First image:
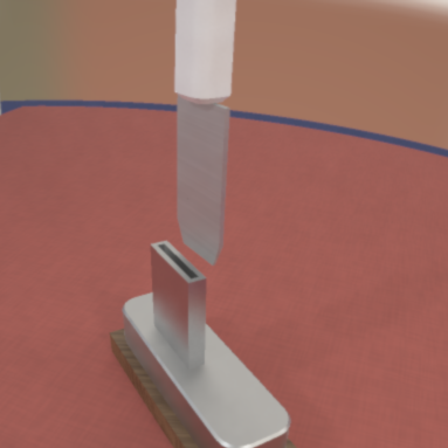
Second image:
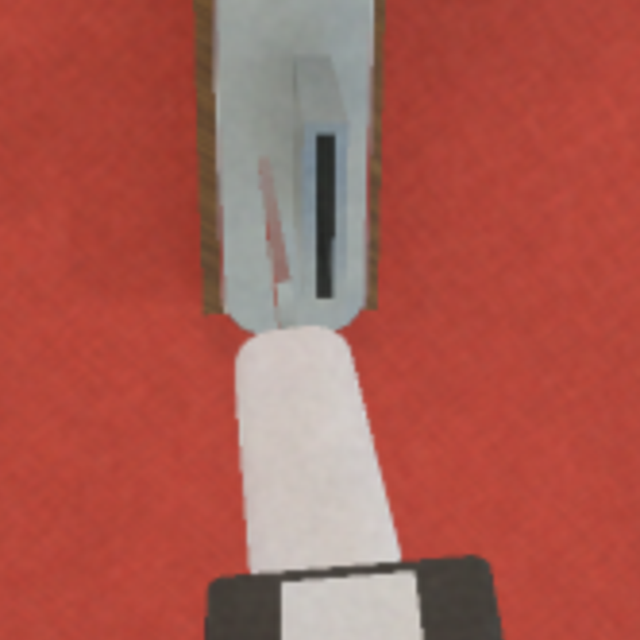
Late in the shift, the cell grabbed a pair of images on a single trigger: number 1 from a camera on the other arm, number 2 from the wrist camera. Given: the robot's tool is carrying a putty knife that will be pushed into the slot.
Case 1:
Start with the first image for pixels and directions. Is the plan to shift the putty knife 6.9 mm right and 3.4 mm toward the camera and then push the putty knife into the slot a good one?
Not yet. That move goes the wrong way. Tilt the putty knife's rear end 2.6° away from the camera, pivoting on its tip. Turn it 5.5° clockwise, as seen from its rear end. Move the putty knife 6.9 mm left and 3.4 mm toward the camera. Then push it straight in.
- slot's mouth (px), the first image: [176, 260]
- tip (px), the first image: [198, 253]
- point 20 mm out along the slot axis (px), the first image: [176, 200]
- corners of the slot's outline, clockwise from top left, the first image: [157, 245], [164, 243], [198, 276], [190, 279]
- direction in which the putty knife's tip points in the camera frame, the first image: [-0.06, 0.74, 0.67]
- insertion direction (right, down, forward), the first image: [-0.06, 0.77, 0.64]
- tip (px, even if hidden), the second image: [269, 219]
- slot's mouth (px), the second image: [325, 218]
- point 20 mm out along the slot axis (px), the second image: [336, 279]
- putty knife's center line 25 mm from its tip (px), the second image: [280, 291]
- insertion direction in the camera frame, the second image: [-0.09, -0.52, 0.85]
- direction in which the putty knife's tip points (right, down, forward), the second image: [-0.11, -0.48, 0.87]
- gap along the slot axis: 0.5 mm
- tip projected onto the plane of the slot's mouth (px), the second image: [269, 218]
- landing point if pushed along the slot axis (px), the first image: [198, 254]

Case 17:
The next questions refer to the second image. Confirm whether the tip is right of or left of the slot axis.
left
